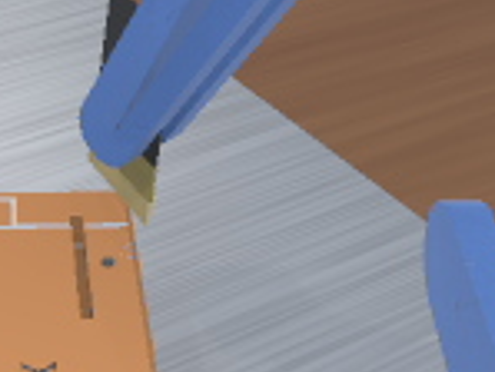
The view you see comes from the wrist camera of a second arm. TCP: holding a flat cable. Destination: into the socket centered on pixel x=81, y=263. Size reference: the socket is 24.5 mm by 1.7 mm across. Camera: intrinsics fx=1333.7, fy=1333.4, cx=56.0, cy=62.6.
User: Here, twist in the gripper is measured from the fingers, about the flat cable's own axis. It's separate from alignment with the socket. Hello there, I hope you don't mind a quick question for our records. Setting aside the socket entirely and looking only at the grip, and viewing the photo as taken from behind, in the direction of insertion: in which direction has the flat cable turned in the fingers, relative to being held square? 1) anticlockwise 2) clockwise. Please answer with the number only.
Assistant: 2

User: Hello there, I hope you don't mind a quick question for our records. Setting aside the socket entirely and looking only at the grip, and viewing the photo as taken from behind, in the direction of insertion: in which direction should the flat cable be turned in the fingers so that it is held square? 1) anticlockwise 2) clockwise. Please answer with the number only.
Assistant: 1

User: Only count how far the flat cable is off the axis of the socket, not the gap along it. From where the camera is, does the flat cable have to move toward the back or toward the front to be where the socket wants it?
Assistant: front

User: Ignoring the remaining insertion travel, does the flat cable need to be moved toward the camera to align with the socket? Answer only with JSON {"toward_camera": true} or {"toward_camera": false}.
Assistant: {"toward_camera": true}

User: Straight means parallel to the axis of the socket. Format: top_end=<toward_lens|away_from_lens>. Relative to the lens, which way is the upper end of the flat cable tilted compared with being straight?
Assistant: top_end=away_from_lens

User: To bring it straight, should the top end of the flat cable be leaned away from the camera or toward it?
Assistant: Lean it 10 degrees toward the camera.

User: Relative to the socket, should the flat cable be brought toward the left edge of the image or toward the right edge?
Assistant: It should be brought toward the left edge.

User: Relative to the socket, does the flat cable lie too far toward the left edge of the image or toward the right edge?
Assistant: It lies too far toward the right edge.

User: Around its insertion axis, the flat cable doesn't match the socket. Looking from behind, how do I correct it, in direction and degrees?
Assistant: Clockwise by 18°

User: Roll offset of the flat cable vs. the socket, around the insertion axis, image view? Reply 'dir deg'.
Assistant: ccw 18

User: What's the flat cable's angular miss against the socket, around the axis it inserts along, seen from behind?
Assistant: 18 degrees counterclockwise

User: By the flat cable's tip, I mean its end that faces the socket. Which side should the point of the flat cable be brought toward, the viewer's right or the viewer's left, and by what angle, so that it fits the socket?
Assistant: The viewer's right, 5°

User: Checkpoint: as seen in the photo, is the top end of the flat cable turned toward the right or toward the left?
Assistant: right

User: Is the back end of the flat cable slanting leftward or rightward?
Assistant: It slants rightward.
